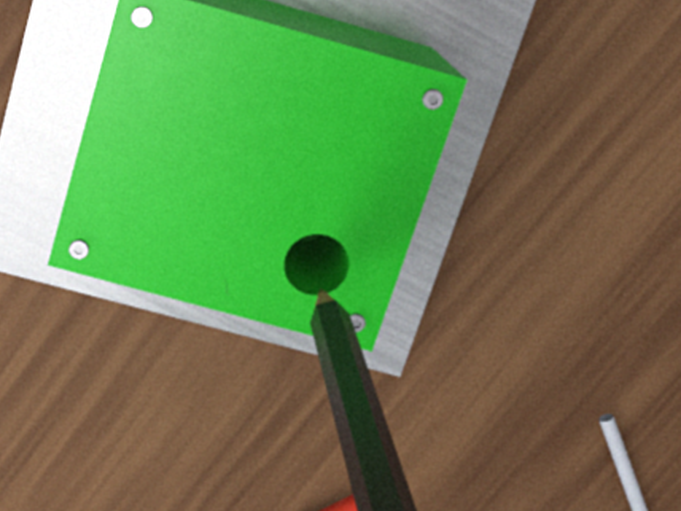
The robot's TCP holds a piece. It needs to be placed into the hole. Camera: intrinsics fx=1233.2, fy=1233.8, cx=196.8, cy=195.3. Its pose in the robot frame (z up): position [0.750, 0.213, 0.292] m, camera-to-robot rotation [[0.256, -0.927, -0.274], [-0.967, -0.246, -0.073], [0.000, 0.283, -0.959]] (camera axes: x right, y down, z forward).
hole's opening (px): (316, 264)
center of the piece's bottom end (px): (321, 290)
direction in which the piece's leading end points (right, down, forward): [-0.01, -0.27, 0.96]
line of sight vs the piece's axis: 21 degrees
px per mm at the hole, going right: 4.9
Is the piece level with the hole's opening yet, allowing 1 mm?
no
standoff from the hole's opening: 7.8 mm
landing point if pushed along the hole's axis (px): (317, 277)
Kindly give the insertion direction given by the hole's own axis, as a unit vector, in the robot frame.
[0.00, 0.00, -1.00]
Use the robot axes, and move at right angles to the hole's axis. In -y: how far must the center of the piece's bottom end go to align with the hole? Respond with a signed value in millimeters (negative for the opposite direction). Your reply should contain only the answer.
-1.0
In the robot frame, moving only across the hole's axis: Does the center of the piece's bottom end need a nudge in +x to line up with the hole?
yes
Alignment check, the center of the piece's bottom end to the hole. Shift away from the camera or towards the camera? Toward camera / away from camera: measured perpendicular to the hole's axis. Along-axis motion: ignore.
towards
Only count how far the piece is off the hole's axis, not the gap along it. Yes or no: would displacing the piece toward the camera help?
Yes
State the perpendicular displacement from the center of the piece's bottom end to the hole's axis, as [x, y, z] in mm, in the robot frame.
[2.5, 1.0, 0.0]
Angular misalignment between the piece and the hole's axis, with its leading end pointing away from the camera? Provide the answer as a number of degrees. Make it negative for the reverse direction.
1
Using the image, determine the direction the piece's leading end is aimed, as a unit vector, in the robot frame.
[-0.01, 0.00, -1.00]
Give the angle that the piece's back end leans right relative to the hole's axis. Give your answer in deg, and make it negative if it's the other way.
1
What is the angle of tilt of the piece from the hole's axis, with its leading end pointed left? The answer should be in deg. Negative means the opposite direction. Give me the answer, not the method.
1
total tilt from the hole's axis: 1 degree
